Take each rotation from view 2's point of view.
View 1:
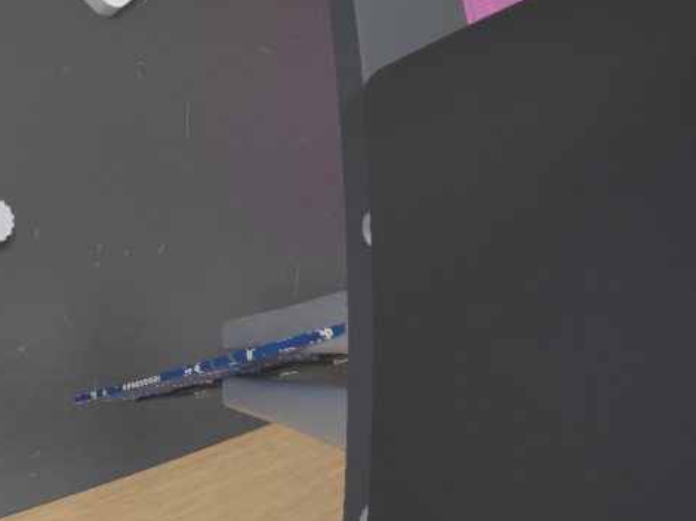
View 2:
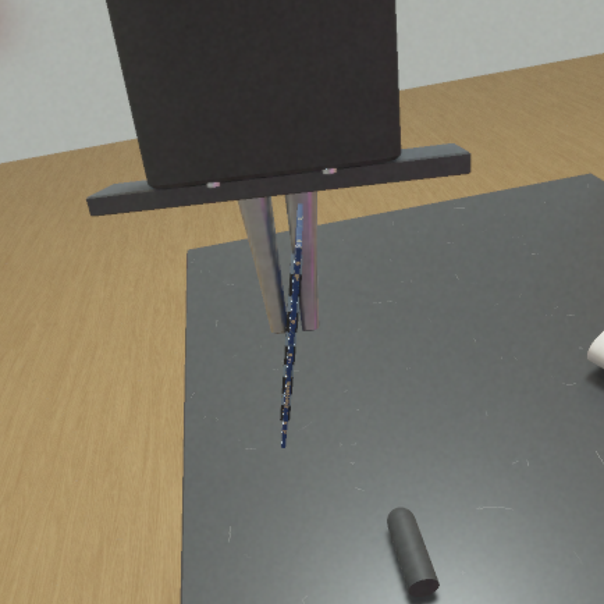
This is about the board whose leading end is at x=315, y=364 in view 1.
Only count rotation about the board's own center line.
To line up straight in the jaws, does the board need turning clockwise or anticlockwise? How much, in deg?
11 degrees anticlockwise
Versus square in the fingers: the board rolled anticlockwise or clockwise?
clockwise
